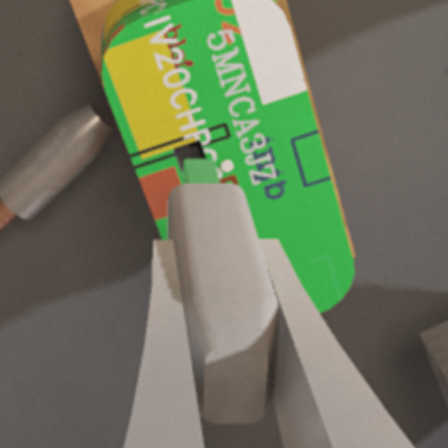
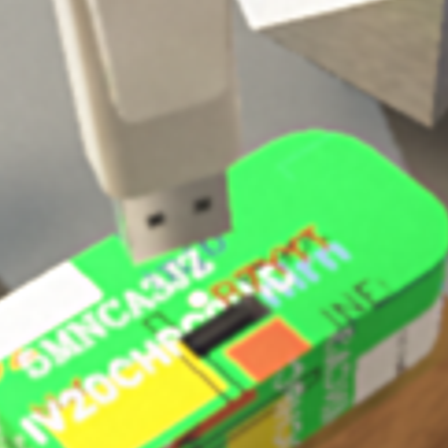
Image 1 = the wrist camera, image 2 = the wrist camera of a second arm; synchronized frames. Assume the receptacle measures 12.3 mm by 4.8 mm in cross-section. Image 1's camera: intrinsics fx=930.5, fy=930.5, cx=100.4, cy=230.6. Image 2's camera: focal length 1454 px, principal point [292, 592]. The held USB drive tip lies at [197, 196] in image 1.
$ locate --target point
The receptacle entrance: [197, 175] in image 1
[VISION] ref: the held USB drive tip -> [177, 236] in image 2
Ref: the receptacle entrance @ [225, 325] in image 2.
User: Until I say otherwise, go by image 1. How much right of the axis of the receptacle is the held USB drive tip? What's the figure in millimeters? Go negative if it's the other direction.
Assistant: -0.6
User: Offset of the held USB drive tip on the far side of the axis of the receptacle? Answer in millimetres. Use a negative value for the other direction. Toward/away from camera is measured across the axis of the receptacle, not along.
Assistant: -6.0
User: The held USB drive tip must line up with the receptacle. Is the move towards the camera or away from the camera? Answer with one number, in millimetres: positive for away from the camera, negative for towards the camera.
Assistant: 6.0
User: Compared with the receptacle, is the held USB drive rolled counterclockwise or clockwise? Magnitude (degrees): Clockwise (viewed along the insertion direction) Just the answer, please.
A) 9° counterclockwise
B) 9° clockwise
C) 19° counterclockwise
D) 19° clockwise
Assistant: D
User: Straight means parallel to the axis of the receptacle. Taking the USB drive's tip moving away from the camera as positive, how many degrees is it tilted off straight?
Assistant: 3°
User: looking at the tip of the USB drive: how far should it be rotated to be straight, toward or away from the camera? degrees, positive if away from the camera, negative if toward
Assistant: -3°
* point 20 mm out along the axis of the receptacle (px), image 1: [209, 233]
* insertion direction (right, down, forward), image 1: [0.00, -0.49, 0.87]
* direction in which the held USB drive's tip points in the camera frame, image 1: [0.01, -0.45, 0.89]
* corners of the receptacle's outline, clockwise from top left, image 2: [173, 338], [251, 290], [276, 312], [198, 361]
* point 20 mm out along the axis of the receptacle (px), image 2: [219, 202]
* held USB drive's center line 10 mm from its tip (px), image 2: [167, 168]
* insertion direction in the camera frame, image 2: [-0.01, 0.53, 0.85]
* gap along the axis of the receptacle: 18.6 mm
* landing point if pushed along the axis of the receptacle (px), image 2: [187, 349]
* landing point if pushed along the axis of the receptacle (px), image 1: [186, 144]
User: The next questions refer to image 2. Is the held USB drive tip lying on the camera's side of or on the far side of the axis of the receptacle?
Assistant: camera's side
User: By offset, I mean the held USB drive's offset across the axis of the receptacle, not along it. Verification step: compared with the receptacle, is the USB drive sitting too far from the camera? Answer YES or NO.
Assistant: NO
